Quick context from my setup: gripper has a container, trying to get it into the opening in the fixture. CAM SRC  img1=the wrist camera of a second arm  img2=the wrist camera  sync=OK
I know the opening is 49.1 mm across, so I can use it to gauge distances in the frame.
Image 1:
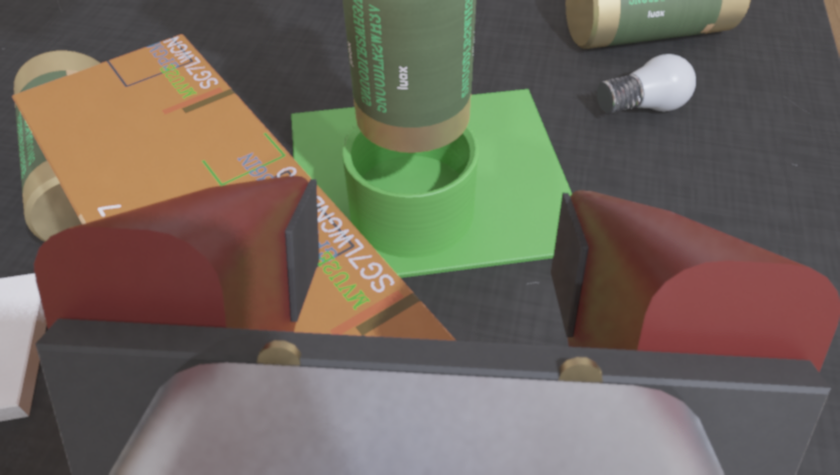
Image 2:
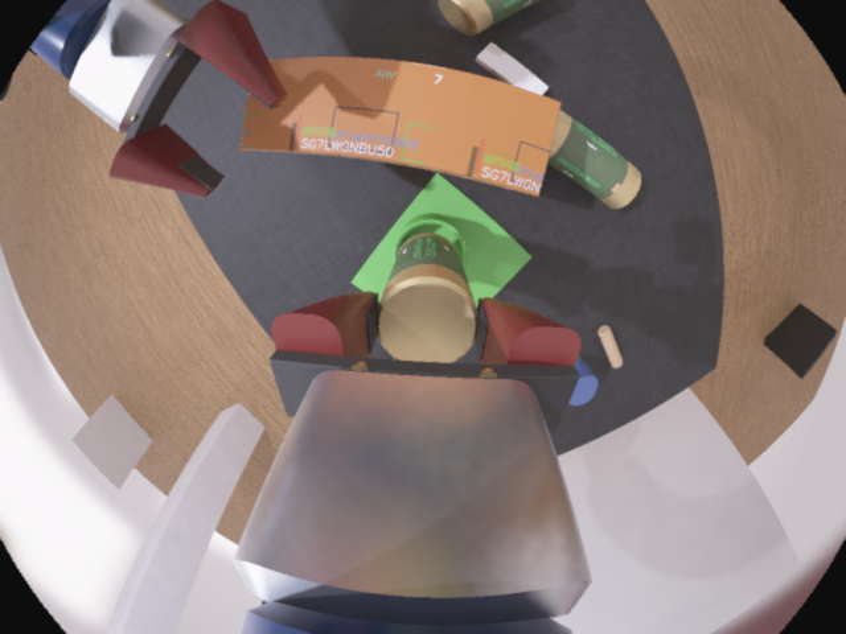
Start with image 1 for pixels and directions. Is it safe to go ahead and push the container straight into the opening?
Yes. It's lined up and straight, so push it straight in.
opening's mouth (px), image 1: [410, 147]
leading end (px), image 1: [412, 117]
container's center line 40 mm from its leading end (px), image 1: [410, 27]
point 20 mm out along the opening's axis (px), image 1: [409, 108]
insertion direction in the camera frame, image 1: [0.00, 0.65, 0.76]
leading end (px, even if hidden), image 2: [428, 263]
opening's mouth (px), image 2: [430, 256]
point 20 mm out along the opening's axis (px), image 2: [430, 264]
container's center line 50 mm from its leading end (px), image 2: [427, 290]
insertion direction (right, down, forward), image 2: [0.03, -0.46, 0.89]
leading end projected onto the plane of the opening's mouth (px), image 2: [428, 256]
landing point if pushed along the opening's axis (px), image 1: [413, 148]
